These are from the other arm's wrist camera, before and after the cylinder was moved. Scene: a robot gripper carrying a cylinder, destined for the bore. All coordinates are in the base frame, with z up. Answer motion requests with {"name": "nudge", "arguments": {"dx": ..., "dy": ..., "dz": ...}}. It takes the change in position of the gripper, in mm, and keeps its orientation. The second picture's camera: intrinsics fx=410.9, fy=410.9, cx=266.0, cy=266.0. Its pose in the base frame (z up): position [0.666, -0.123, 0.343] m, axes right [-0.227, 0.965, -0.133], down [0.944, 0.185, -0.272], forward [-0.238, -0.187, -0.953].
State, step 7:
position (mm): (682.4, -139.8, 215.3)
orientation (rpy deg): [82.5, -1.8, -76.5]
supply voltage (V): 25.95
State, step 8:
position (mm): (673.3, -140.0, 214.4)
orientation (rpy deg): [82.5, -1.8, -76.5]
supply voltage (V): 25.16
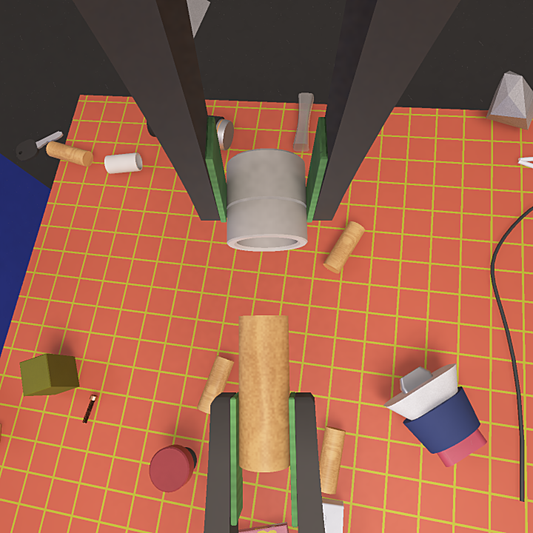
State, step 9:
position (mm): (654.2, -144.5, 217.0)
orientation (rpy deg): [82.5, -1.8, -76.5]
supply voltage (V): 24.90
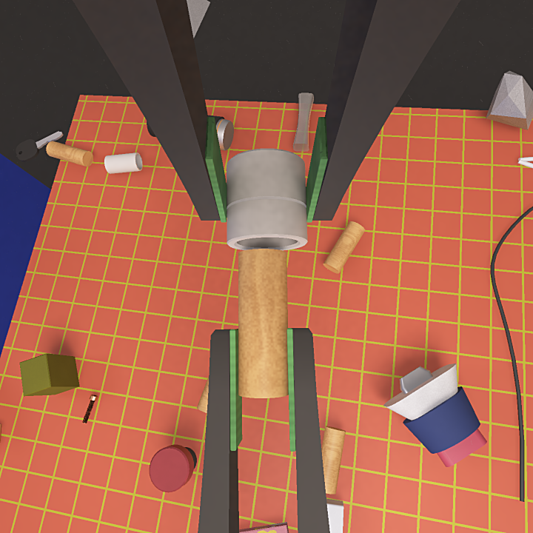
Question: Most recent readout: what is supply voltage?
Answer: 24.90 V
